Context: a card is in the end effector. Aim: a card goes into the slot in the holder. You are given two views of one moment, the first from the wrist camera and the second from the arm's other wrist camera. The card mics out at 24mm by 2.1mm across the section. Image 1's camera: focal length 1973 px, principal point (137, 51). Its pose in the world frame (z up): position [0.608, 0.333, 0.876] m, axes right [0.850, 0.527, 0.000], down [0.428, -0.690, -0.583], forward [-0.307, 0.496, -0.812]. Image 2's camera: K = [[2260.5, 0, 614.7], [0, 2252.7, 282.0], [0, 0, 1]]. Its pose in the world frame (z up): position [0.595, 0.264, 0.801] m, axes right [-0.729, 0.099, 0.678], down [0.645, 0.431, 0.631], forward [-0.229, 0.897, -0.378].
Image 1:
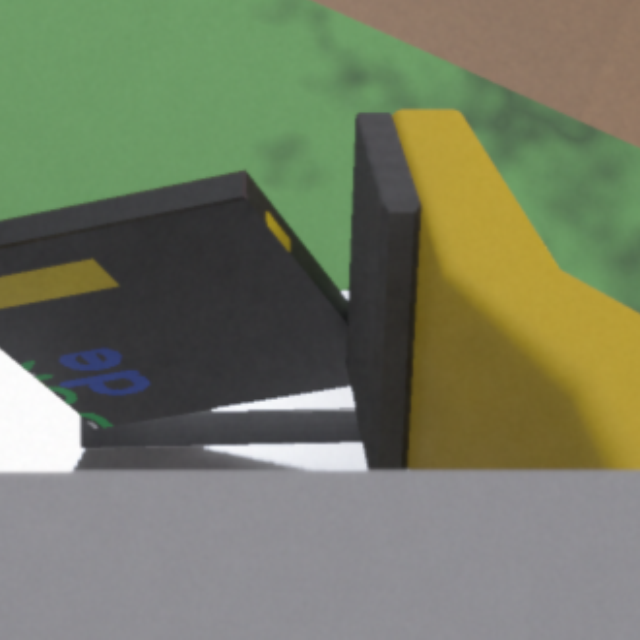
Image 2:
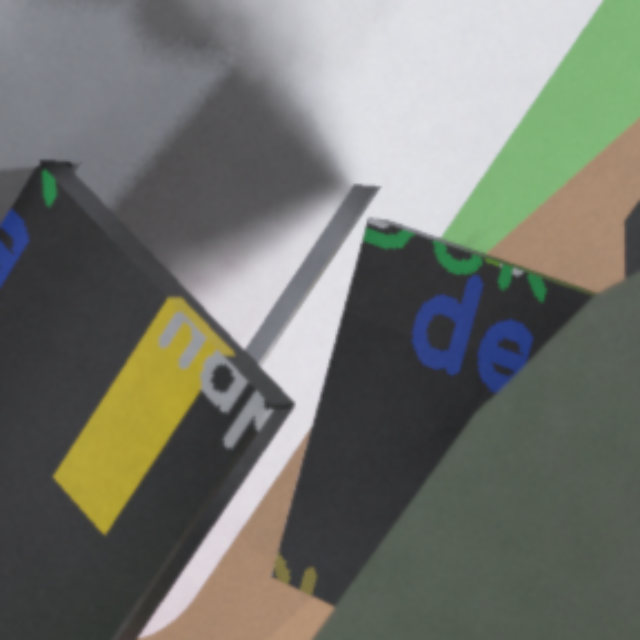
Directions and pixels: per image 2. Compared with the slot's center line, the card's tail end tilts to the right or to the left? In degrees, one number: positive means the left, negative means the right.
-19
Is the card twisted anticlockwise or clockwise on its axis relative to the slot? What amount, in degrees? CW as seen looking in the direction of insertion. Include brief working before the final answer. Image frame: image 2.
Across its leading end, its midline runs from (279, 575) to (376, 217)
Matched to the slot, that would run from (282, 574) to (373, 217)
So it's rolled about 1° clockwise
Final answer: 1° clockwise
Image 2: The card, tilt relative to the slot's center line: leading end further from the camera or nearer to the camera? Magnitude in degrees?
14° further
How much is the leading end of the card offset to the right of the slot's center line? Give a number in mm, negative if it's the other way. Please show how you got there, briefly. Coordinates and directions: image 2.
Leading end at (327, 397), slot at (267, 336)
Gap along the axis ≈ 6.1 mm
Pushed straight in, it lands at (267, 336)
Its miss has a component of 0.3 px to the right
Scale that way ≈ 15.55 px/mm
Offset = 0.3 / 15.55 = 0.0 mm
Final answer: 0.0
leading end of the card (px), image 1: (240, 393)
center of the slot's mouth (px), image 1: (237, 427)
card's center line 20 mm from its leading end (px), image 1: (140, 292)
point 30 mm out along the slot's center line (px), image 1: (255, 234)
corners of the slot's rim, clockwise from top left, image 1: (81, 415), (390, 408), (394, 440), (81, 446)
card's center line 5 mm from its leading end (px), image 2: (387, 422)
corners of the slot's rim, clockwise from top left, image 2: (354, 186), (378, 188), (186, 476), (159, 479)
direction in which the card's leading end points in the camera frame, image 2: [-0.81, -0.28, 0.51]
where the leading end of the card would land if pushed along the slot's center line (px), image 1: (236, 427)
